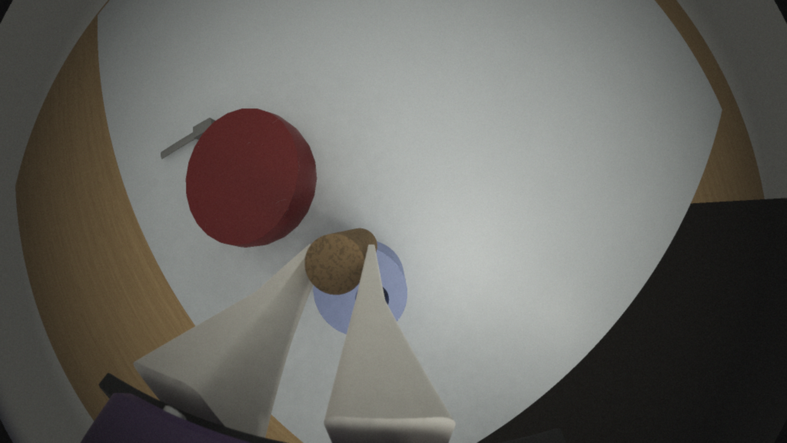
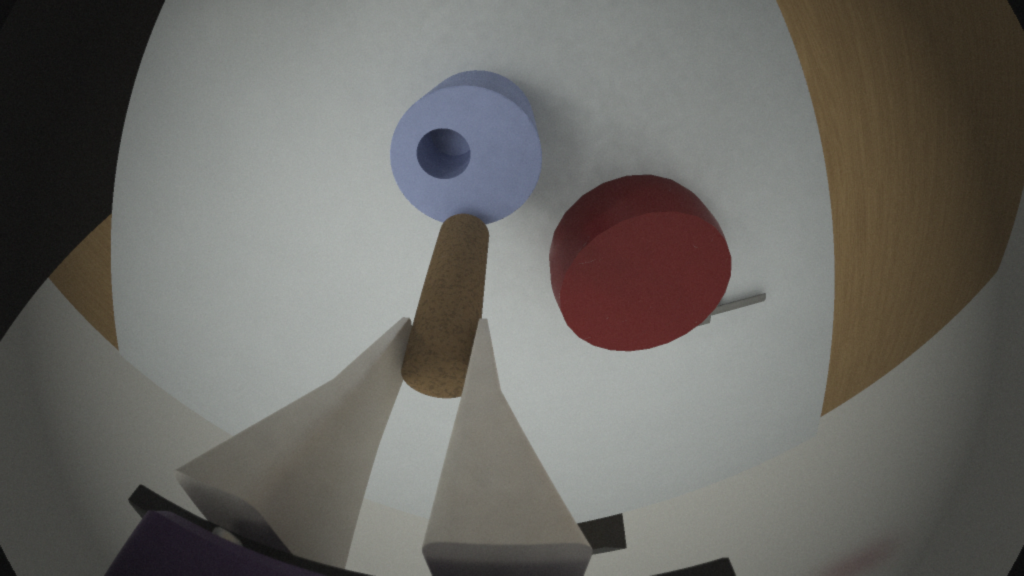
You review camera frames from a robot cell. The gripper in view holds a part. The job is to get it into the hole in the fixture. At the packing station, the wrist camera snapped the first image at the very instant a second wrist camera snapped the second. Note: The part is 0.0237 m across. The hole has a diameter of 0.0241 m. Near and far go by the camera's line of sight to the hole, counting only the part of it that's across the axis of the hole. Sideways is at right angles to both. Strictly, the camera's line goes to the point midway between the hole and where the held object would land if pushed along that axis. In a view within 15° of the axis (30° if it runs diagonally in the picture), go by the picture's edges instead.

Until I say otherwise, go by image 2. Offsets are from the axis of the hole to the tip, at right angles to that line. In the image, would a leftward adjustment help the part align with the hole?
Yes
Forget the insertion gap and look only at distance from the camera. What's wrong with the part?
Too far from the camera.
